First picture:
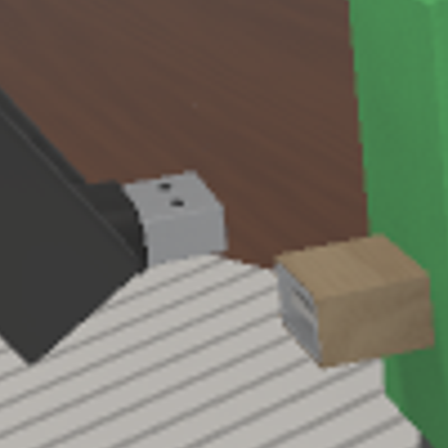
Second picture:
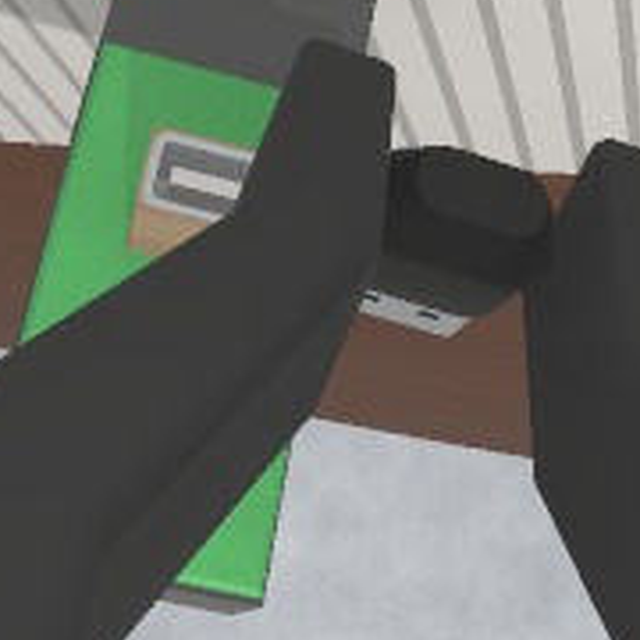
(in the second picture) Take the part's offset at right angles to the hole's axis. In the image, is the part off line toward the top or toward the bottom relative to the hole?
Toward the bottom

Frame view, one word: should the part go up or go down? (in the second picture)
up

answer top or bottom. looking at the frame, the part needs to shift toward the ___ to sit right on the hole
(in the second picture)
top

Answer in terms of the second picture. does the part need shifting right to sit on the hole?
no

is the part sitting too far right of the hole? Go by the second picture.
yes

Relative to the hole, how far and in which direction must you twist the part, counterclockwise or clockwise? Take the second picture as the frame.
Twist it 4° counterclockwise.
